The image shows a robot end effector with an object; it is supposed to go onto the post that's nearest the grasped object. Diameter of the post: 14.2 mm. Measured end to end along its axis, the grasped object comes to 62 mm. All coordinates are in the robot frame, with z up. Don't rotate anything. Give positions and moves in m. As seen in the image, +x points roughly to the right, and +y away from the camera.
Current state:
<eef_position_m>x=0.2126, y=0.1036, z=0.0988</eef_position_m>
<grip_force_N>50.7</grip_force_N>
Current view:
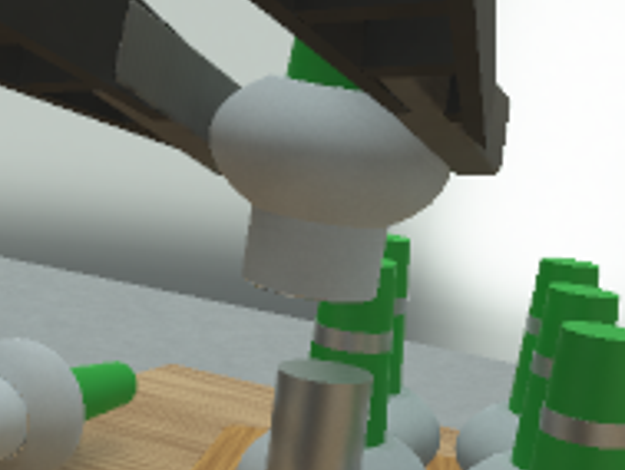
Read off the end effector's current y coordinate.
0.1036 m

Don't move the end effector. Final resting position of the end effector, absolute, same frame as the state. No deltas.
x=0.2126, y=0.1036, z=0.0988
